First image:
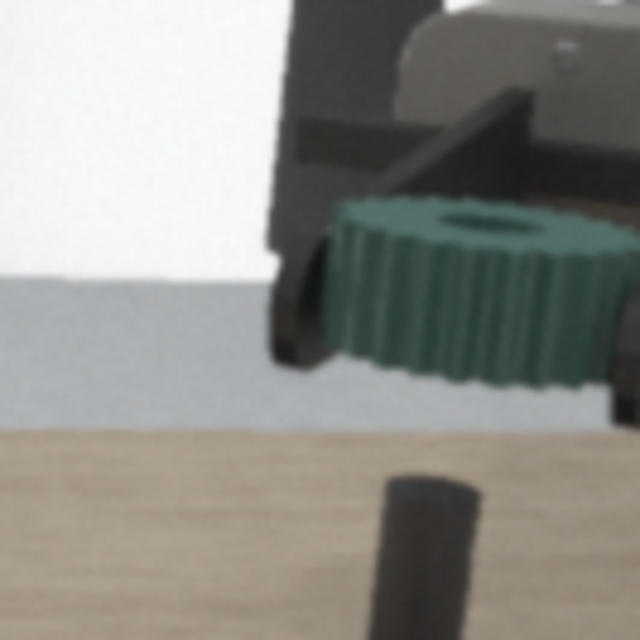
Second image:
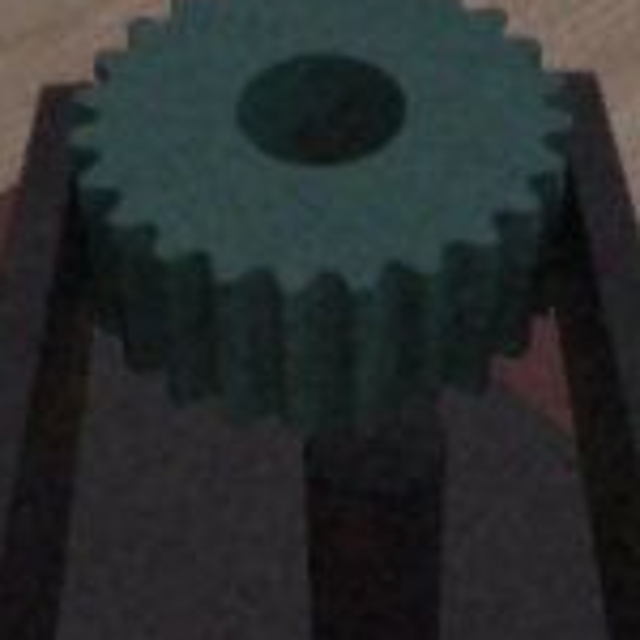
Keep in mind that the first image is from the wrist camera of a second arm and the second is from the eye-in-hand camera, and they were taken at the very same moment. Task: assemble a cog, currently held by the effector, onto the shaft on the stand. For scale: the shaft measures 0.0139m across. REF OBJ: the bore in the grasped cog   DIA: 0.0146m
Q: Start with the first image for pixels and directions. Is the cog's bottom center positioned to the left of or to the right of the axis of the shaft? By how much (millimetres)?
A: Right, 3 mm

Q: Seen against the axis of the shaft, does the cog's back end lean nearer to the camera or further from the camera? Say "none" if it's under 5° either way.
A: none

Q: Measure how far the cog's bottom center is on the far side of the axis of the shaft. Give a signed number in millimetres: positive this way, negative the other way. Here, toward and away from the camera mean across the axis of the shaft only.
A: -5

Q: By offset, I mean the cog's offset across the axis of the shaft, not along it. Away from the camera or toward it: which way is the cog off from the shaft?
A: toward
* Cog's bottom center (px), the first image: (475, 351)
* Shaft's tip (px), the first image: (433, 488)
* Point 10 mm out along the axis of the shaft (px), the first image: (442, 420)
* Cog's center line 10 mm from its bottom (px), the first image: (484, 278)
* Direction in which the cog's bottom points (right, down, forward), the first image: [-0.08, 0.96, 0.27]
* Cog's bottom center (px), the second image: (324, 253)
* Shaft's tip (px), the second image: (375, 443)
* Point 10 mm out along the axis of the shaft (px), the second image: (375, 374)
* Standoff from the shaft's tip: 21 mm
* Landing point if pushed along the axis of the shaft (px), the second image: (328, 407)
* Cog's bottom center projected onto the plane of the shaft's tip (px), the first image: (455, 502)
